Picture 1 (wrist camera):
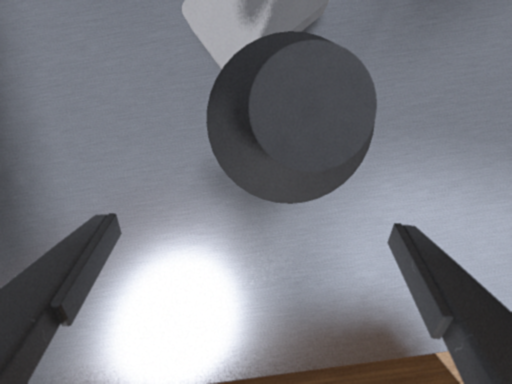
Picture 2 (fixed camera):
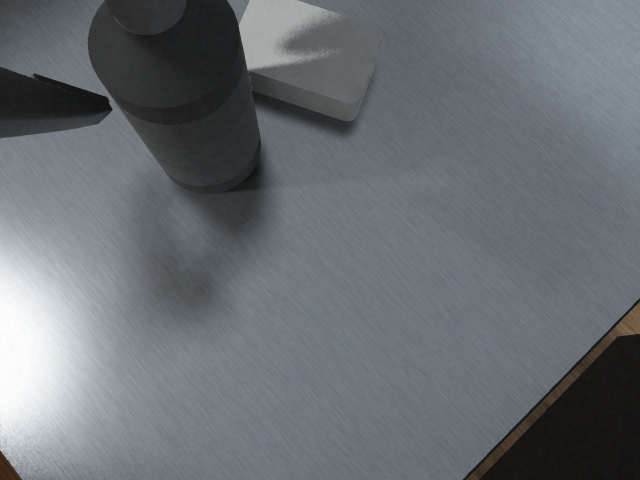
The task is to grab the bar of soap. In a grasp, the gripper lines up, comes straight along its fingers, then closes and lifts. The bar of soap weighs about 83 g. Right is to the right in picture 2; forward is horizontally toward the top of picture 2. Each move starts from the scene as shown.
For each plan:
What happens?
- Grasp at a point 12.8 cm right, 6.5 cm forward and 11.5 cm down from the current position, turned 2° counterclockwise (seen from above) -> It slips out as the fingers close.
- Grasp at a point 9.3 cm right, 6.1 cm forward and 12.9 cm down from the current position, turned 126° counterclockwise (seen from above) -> It's held firmly, and lifts cleanly.
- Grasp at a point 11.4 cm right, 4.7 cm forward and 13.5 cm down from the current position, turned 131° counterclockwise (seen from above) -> It's held firmly, and lifts cleanly.
